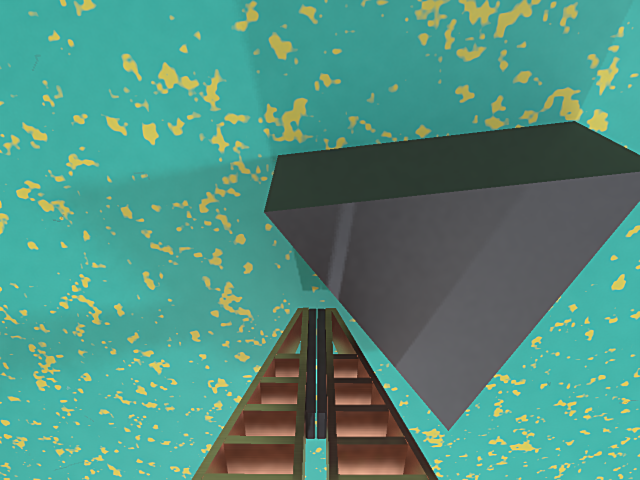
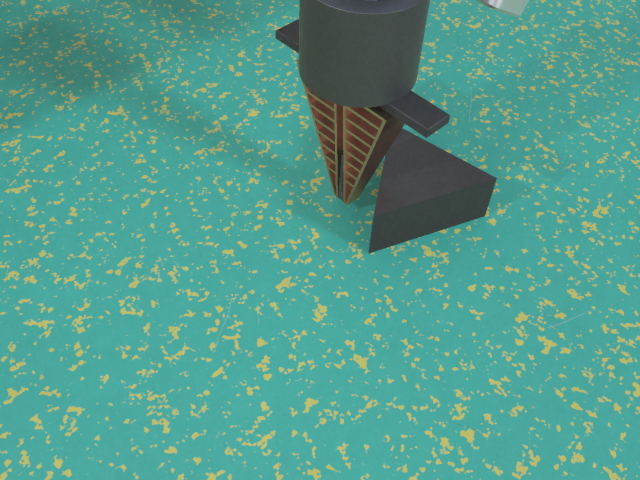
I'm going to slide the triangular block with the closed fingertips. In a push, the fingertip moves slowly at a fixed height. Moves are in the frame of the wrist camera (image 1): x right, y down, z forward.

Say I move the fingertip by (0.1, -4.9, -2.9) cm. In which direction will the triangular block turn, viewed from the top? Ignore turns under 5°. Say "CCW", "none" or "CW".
CW
